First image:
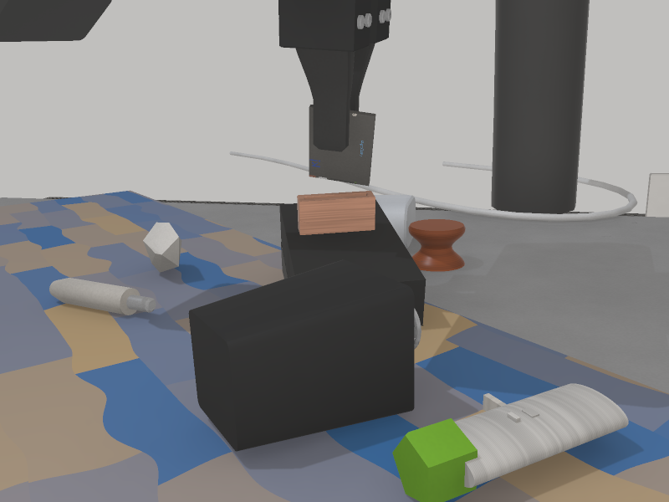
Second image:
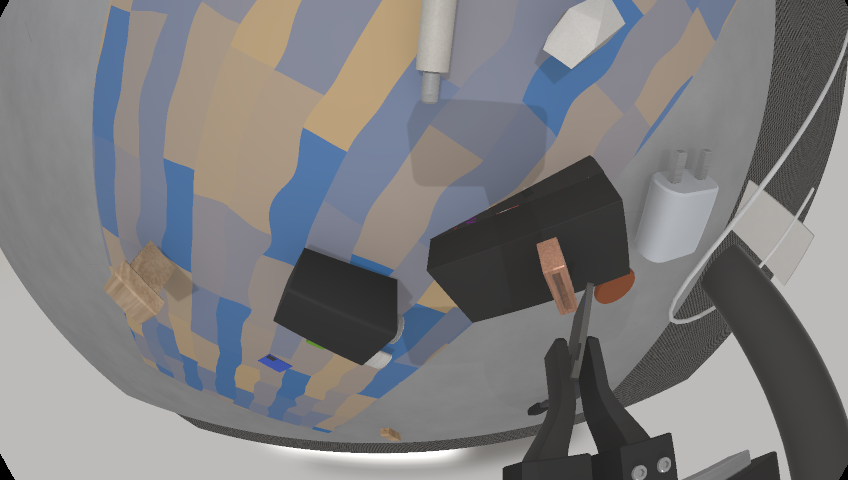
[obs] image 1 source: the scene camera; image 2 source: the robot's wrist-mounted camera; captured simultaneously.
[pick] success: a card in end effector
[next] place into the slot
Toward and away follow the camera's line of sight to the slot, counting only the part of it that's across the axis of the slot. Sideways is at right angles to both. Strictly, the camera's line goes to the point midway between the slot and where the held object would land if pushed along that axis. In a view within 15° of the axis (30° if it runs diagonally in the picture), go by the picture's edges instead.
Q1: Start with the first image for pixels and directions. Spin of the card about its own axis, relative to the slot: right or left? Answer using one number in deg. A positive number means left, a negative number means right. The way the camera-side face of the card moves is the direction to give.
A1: 21

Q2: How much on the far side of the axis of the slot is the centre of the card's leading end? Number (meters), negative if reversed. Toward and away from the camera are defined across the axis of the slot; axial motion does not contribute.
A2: 0.0067

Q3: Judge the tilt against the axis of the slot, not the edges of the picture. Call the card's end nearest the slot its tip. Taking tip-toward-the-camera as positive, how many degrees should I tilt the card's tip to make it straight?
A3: 21 degrees

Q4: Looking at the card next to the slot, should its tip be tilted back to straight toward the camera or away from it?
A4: Its tip should be tilted back toward the camera.

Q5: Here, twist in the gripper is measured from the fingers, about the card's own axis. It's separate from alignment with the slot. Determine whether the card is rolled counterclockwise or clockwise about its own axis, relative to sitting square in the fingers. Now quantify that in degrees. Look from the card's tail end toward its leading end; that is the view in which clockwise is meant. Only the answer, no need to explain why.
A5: 9° counterclockwise
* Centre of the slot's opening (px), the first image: (336, 195)
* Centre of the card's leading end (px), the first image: (339, 179)
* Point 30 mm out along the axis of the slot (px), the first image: (335, 118)
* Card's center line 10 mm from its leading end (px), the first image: (340, 159)
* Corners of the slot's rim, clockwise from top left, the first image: (304, 196), (366, 192), (367, 195), (305, 199)
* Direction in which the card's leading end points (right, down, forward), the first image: [-0.03, 0.69, 0.72]
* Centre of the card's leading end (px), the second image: (583, 301)
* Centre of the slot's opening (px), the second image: (563, 293)
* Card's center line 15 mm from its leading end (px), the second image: (576, 339)
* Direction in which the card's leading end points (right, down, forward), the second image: [0.40, -0.73, 0.56]
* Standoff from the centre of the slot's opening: 0.0042 m
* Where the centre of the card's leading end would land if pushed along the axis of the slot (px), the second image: (580, 291)
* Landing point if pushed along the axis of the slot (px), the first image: (339, 190)
